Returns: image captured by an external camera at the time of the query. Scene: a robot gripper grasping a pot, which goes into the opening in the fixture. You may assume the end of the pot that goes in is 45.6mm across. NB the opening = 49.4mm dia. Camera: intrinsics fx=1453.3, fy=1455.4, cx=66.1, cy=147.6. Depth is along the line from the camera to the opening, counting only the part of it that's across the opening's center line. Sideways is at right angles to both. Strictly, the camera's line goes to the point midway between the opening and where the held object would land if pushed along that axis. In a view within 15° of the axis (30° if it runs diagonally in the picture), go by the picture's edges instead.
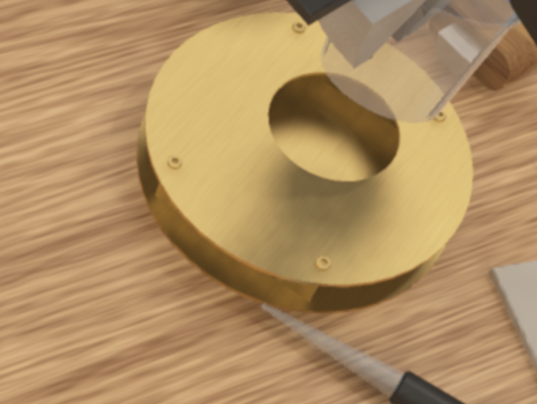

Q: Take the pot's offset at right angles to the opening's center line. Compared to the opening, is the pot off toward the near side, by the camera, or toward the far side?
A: Toward the near side, 1 mm.
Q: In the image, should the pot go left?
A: Yes
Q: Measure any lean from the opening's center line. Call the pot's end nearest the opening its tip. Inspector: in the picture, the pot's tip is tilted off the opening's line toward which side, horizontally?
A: Left
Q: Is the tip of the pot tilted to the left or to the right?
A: The tip is tilted to the left.
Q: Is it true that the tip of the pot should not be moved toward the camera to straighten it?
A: Yes
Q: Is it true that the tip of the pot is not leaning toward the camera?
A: No
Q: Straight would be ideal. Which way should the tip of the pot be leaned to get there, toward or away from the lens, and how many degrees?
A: Away from the lens, 19°
